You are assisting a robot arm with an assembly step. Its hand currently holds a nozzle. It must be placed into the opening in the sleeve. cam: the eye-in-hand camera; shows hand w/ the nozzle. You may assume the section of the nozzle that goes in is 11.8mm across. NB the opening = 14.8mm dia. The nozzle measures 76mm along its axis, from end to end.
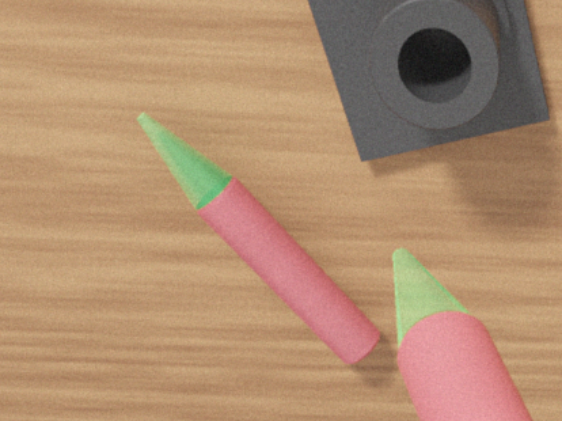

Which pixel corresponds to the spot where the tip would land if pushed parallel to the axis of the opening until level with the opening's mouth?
(427, 65)

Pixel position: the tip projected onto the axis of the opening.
(411, 256)

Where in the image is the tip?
(401, 255)

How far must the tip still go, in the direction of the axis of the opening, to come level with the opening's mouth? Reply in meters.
0.0821 m

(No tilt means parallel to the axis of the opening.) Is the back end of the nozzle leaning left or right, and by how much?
Right, 18°

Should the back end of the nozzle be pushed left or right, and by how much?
Left, 18°

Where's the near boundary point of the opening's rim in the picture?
(439, 28)

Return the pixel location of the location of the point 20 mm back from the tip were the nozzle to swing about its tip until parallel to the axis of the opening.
(391, 325)

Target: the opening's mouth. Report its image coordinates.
(434, 66)

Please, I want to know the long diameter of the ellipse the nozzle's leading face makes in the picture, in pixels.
16

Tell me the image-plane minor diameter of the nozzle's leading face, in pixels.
14

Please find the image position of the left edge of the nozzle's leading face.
(393, 255)

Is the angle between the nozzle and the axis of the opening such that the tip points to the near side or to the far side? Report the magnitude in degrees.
3 degrees to the near side

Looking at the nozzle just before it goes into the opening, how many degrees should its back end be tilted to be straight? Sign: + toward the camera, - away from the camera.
+3°
